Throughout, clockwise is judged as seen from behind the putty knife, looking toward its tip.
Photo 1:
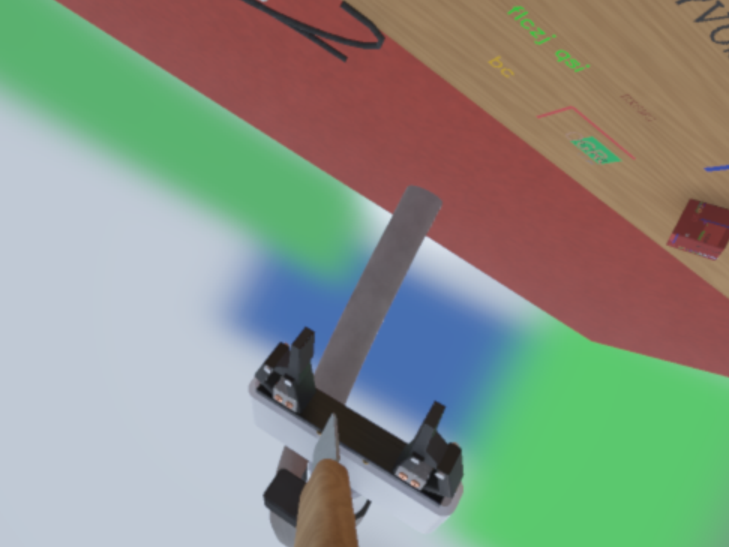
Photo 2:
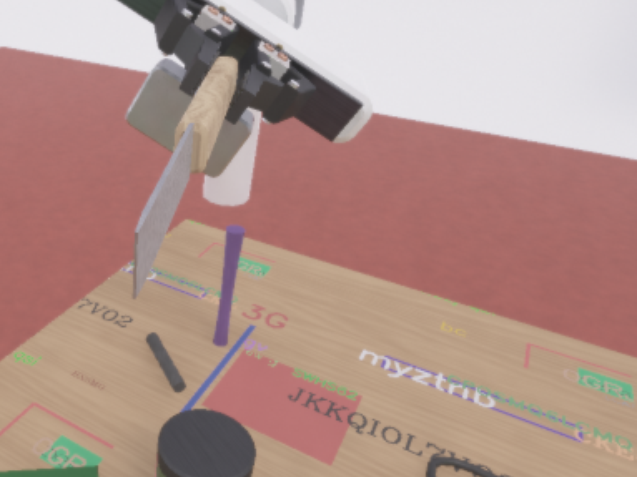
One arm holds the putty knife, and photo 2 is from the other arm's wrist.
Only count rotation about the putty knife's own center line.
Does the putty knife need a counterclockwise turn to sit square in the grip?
Yes

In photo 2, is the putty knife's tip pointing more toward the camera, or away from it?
Toward

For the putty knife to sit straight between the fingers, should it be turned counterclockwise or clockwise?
Counterclockwise

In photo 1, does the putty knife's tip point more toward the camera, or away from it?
Away
